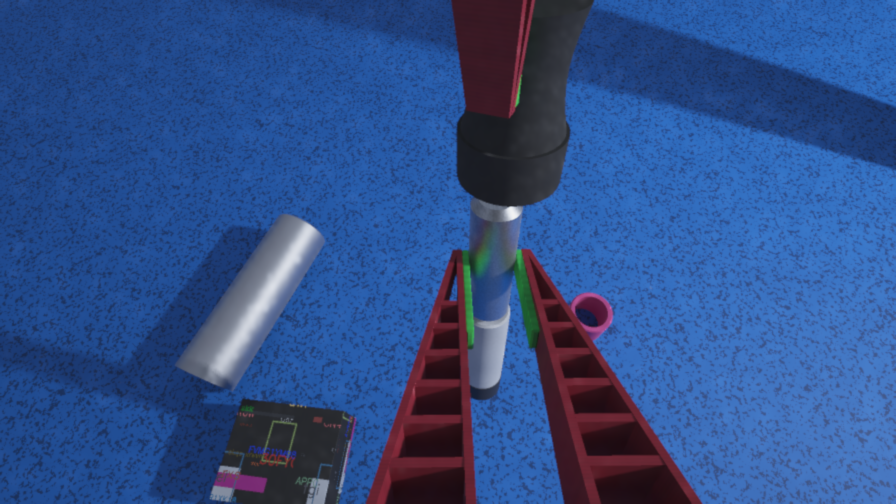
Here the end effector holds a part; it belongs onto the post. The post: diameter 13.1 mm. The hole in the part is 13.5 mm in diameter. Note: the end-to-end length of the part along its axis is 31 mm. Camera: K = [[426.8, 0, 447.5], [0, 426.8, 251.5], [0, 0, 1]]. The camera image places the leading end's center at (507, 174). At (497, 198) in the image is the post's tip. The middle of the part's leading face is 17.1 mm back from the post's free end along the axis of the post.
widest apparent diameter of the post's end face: 37 px
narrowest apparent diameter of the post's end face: 22 px
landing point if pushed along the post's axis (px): (500, 239)
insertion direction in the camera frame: [0.01, 0.71, 0.70]

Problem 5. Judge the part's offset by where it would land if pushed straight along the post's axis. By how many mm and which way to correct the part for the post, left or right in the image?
1.8 mm left

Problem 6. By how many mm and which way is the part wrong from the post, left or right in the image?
1.8 mm right

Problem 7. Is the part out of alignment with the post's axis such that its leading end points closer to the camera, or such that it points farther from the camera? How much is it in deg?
3° farther

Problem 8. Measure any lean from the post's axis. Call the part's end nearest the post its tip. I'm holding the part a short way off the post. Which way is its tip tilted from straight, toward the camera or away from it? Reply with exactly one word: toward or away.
away
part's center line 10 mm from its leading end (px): (512, 127)
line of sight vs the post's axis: 53°
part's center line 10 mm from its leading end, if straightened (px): (513, 126)

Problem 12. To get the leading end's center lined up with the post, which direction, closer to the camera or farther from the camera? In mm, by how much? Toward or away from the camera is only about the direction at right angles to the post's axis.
14.7 mm farther
